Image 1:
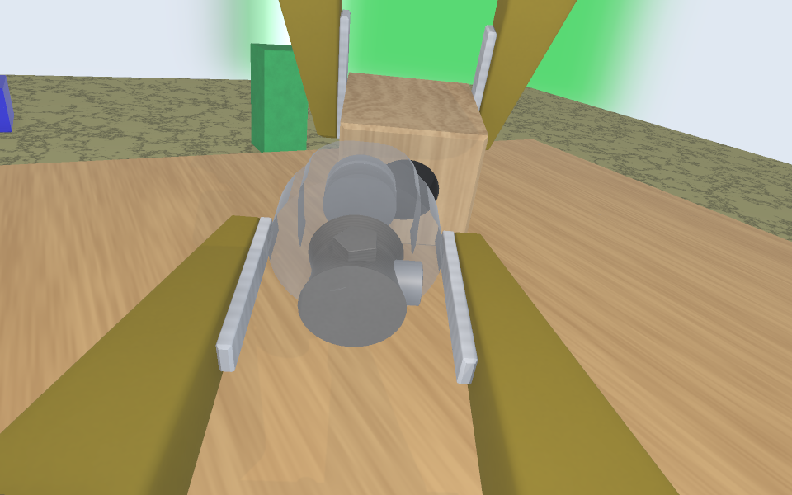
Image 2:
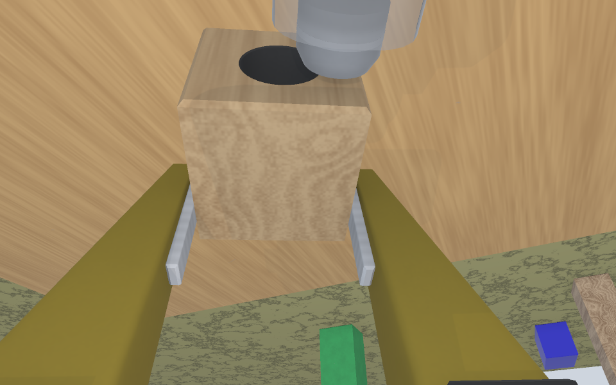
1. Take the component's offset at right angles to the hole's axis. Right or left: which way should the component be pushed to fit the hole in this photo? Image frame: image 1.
It should be pushed to the right.
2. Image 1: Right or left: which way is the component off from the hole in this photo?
It's off to the left.
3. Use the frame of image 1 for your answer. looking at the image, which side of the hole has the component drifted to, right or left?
left
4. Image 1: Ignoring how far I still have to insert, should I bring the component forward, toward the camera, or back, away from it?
I should bring it back.
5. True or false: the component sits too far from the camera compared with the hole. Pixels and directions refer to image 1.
False
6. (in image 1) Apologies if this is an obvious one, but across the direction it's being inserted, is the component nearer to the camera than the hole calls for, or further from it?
nearer
